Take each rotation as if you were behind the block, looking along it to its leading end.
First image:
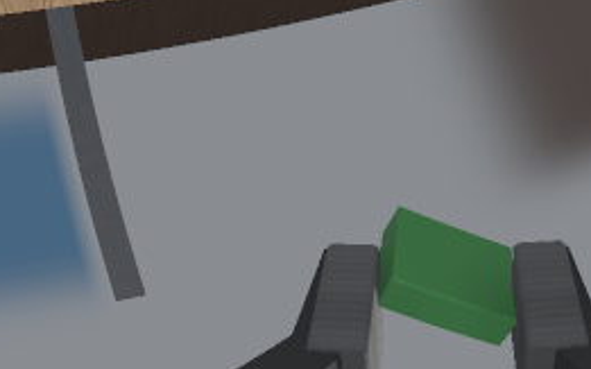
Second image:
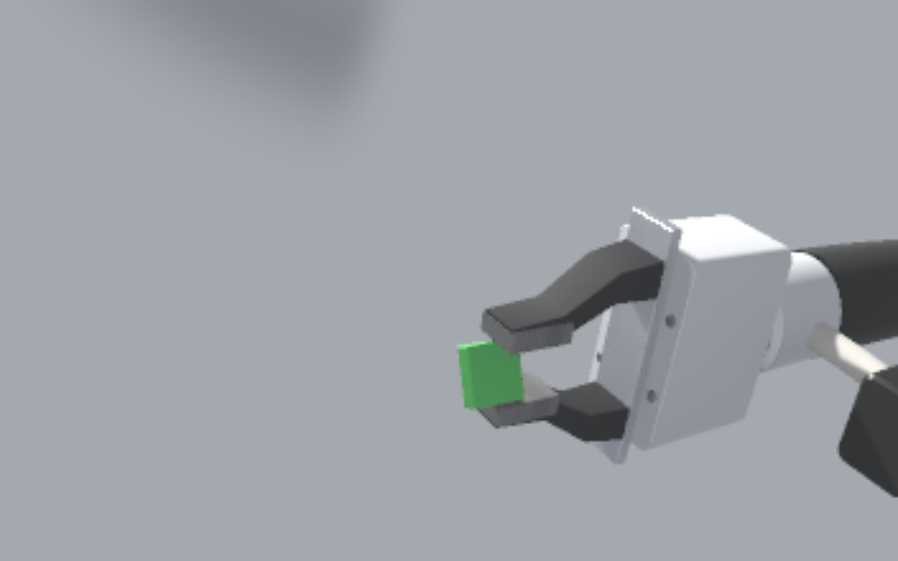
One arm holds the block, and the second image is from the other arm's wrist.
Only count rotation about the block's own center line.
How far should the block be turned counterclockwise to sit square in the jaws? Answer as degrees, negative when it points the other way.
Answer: 27
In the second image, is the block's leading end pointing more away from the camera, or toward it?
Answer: toward
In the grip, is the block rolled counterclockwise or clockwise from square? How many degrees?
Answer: clockwise, 27°
